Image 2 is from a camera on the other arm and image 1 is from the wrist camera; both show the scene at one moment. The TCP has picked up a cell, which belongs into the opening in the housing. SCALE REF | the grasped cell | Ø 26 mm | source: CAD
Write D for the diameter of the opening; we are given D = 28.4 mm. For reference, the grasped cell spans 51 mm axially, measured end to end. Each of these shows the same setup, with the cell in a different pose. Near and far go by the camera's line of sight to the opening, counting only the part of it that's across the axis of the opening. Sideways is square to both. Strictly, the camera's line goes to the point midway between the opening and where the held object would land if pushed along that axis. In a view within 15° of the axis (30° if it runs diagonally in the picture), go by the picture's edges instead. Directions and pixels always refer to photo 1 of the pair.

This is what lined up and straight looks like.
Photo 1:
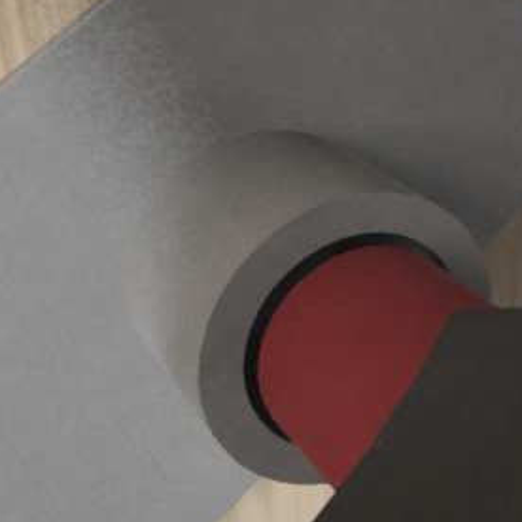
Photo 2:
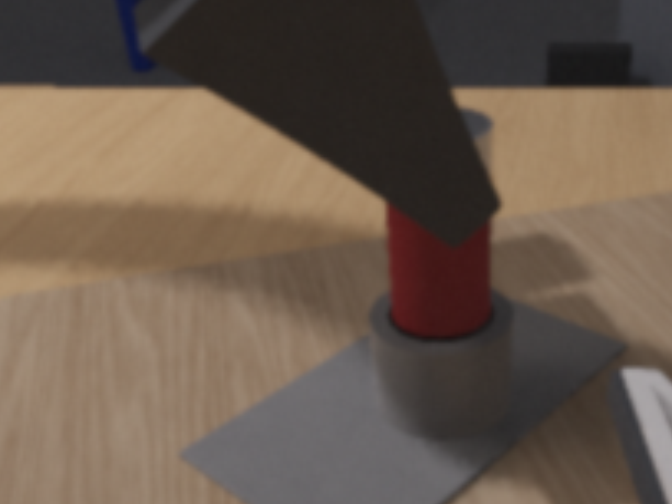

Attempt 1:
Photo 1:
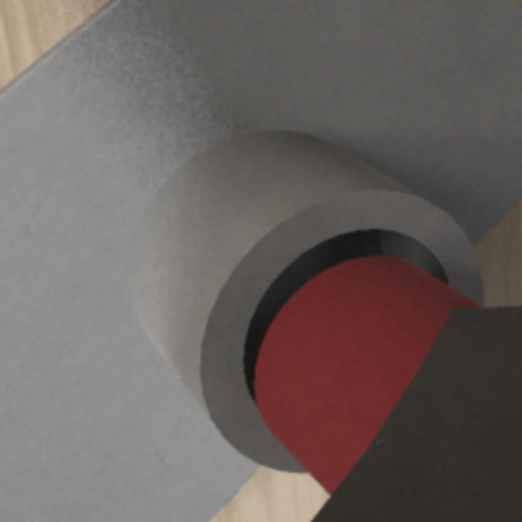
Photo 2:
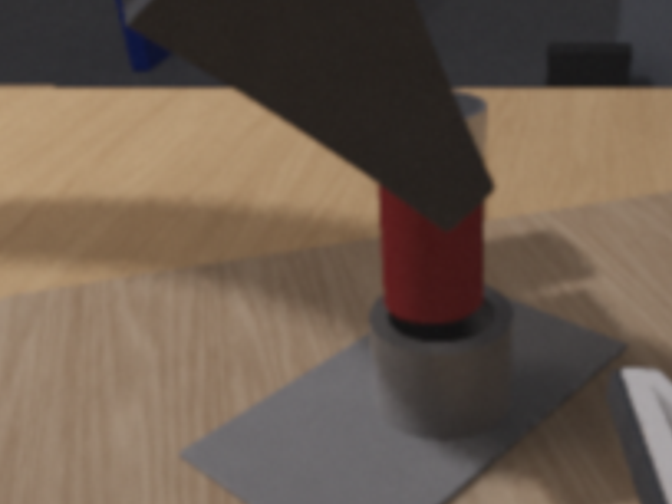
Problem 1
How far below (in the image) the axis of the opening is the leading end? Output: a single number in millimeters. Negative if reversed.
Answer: 1.7
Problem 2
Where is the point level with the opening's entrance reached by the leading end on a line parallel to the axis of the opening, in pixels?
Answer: (340, 341)

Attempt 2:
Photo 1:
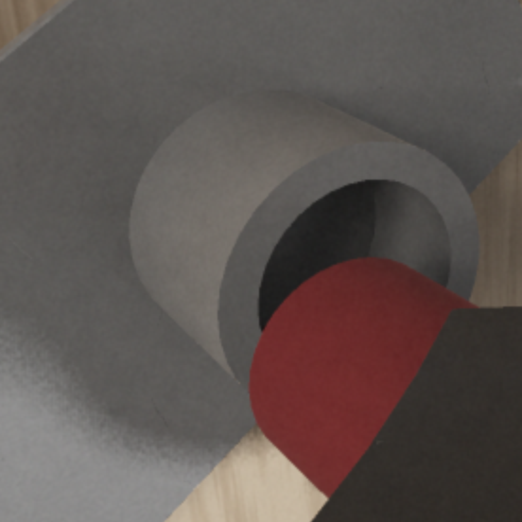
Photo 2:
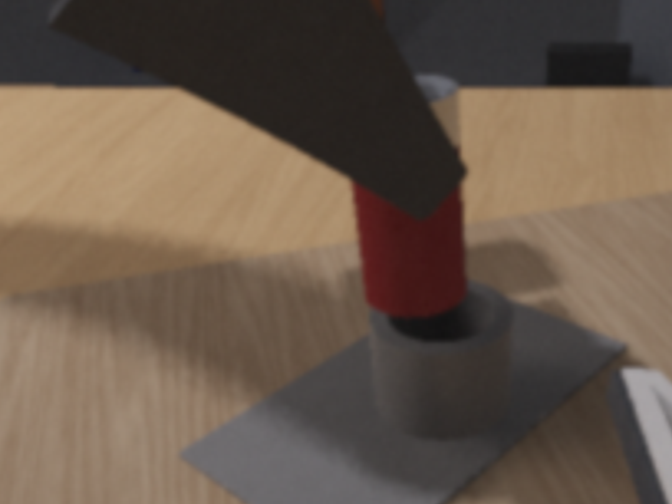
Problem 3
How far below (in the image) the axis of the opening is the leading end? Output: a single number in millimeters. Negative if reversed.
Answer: 8.1
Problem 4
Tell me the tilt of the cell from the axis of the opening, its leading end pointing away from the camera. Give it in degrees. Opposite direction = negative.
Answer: 3
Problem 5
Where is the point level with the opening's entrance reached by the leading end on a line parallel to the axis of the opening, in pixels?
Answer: (311, 327)

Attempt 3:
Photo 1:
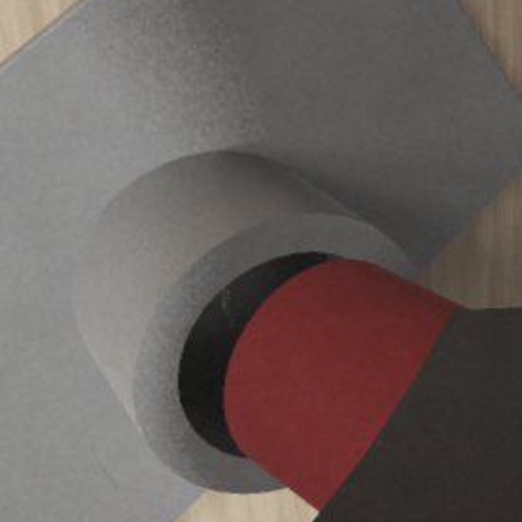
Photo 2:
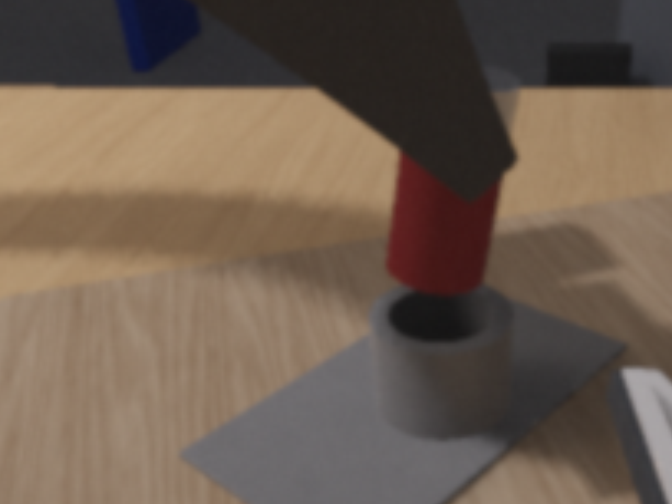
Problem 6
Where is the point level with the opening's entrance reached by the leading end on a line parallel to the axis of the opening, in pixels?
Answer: (288, 329)

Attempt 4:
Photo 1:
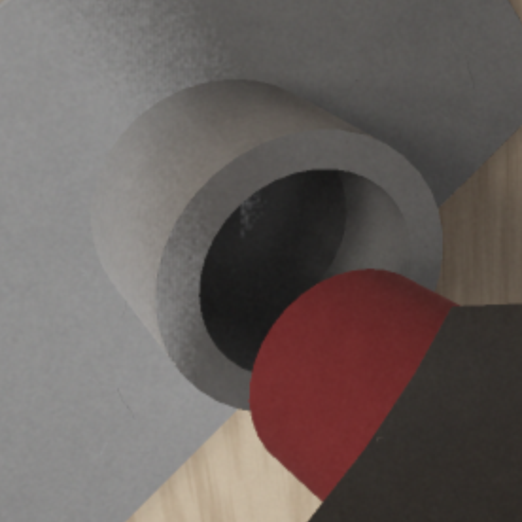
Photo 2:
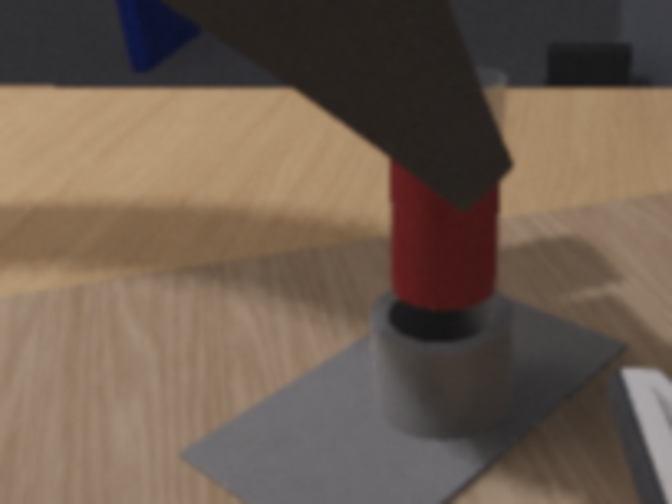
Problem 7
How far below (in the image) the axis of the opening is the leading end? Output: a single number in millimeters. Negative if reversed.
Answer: 5.4
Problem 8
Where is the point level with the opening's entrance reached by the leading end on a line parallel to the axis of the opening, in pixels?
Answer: (308, 330)
